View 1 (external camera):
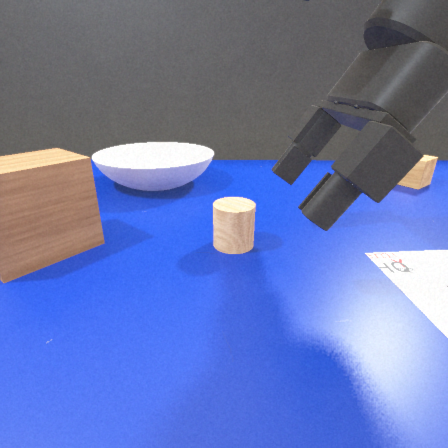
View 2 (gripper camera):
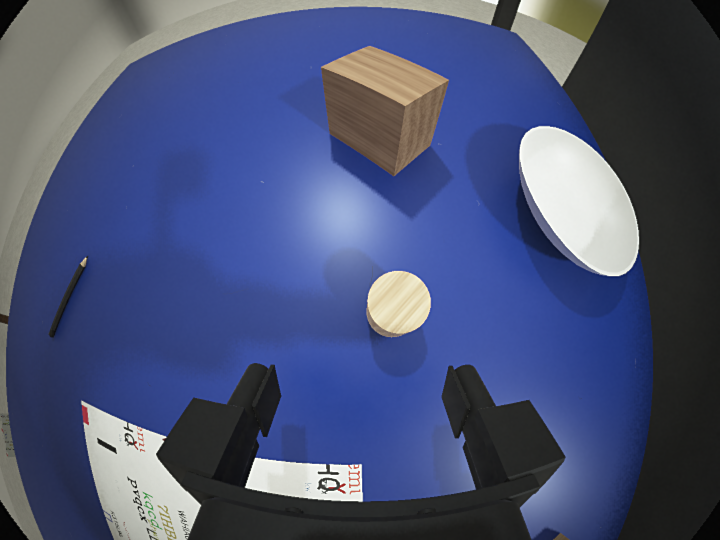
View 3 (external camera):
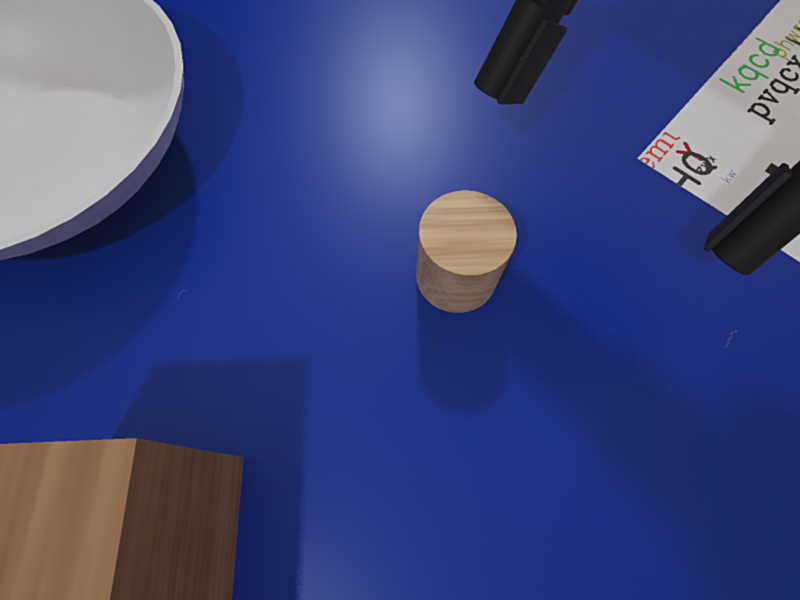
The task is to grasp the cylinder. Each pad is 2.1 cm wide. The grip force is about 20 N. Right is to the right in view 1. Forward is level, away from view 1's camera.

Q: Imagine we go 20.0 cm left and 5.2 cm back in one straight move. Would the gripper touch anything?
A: Yes.
